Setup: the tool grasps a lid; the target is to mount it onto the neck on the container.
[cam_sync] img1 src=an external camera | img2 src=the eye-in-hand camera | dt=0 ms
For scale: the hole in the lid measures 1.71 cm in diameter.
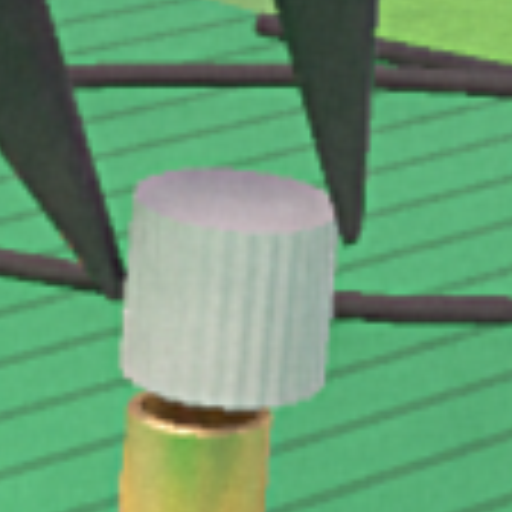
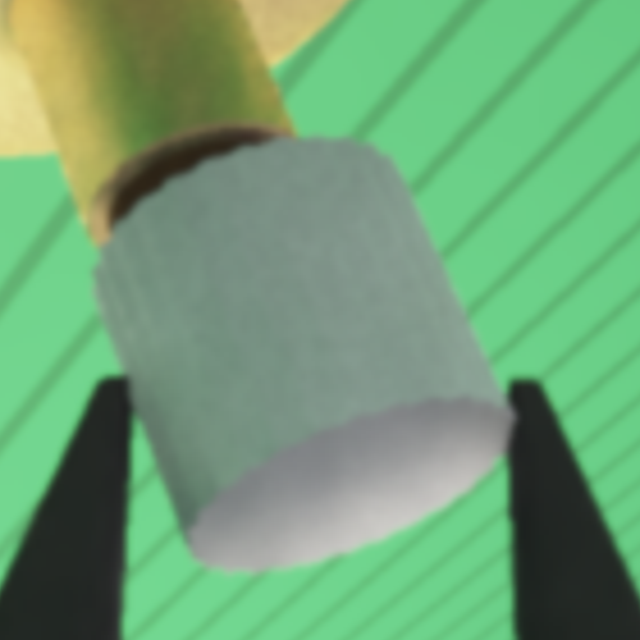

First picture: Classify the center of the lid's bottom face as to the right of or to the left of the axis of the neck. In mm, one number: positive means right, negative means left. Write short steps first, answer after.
Leading end at x=222, y=372, neck at x=199, y=408
Gap along the axis ≈ 4.2 mm
Pushed straight on, it lands at x=219, y=409
Its miss has a component of 19.9 px right
Scale that way ≈ 9.21 px/mm
Offset = 19.9 / 9.21 = 2.2 mm
So: 2.2
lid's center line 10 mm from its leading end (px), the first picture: x=229, y=283
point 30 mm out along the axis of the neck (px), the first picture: x=219, y=137
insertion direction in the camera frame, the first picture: [-0.08, 0.92, 0.38]
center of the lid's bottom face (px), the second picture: x=249, y=239
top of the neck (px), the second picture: x=199, y=200
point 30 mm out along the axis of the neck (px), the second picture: x=353, y=592
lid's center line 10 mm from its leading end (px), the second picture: x=301, y=365
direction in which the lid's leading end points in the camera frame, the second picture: [-0.35, -0.86, 0.36]
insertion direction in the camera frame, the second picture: [-0.34, -0.86, 0.39]
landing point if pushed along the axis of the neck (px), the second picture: x=228, y=189
